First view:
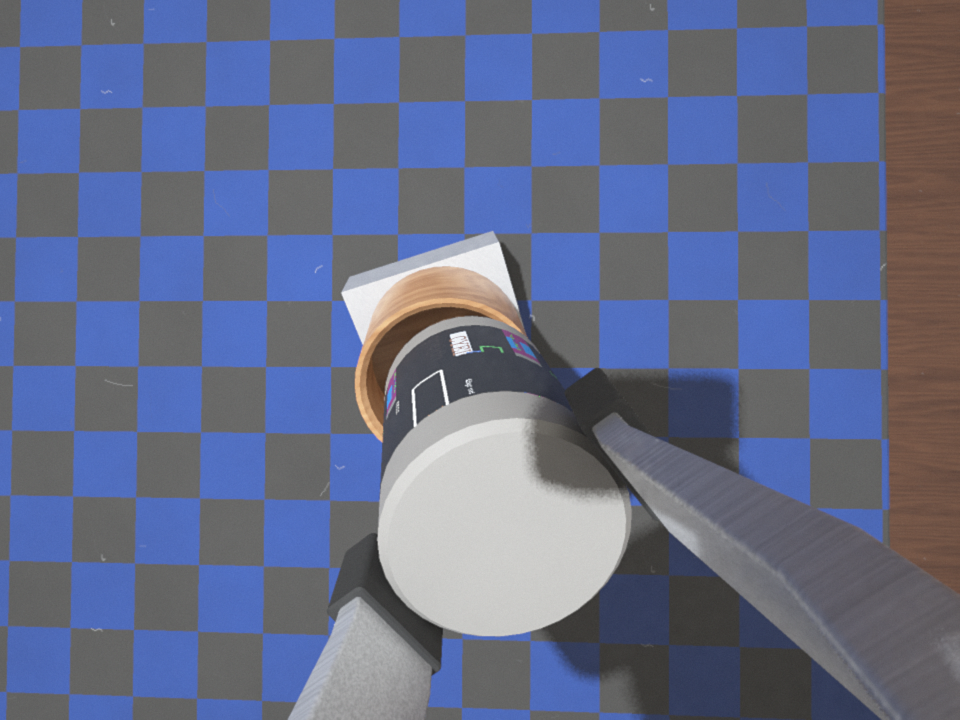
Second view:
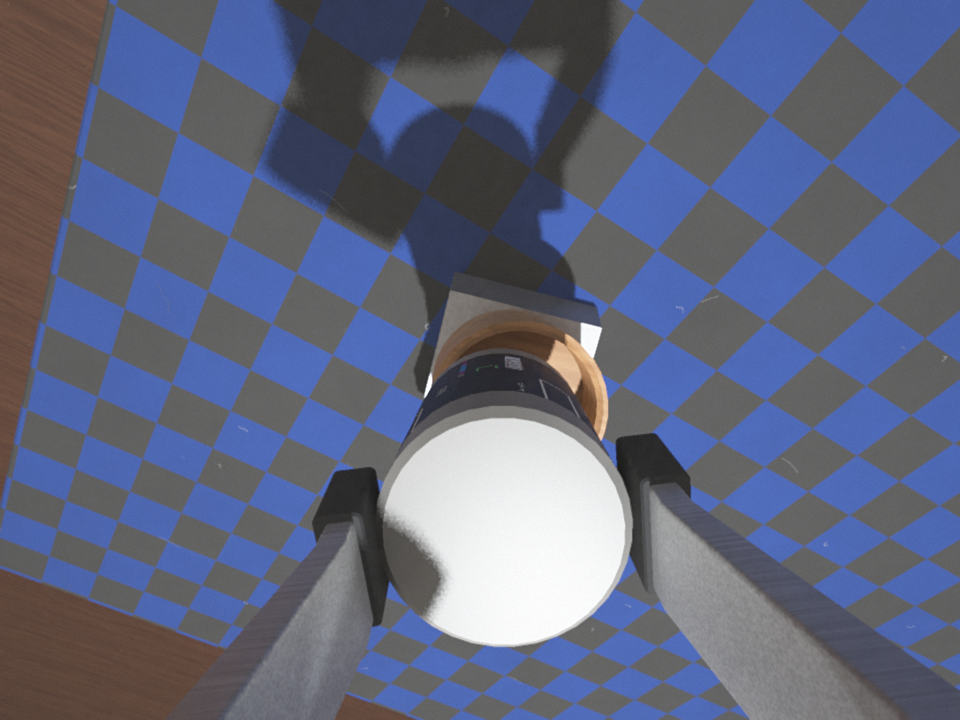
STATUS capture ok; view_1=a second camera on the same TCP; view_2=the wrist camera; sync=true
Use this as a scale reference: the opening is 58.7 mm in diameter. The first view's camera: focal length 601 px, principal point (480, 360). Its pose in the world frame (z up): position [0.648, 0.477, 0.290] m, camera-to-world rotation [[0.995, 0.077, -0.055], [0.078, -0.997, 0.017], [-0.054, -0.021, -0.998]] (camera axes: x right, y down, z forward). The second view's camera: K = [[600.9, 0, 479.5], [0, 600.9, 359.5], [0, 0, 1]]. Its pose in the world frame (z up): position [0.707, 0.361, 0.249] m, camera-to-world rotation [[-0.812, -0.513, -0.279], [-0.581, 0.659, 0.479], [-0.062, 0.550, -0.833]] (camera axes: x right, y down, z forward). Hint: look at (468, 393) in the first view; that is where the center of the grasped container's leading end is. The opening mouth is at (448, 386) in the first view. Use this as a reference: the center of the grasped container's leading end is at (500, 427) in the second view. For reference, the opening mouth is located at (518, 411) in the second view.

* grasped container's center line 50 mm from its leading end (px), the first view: (489, 470)
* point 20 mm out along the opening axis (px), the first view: (449, 412)
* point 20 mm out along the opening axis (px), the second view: (524, 426)
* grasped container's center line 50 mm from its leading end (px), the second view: (501, 483)
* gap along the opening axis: 16.8 mm
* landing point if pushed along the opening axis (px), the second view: (496, 414)
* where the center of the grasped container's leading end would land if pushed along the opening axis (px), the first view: (465, 373)
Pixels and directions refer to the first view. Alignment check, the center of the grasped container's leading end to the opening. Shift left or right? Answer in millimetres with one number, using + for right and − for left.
-6.6
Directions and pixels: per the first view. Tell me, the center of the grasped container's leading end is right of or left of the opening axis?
right
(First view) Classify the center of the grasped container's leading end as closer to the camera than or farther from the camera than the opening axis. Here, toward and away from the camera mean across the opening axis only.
closer
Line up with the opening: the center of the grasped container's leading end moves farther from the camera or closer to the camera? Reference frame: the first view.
farther
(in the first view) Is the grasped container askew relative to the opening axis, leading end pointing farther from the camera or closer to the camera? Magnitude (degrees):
farther, 2 deg
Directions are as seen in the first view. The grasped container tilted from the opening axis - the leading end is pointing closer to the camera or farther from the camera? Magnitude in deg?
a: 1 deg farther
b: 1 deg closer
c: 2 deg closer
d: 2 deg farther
d
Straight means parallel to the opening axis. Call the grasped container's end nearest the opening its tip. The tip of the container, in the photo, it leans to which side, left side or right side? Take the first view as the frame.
left
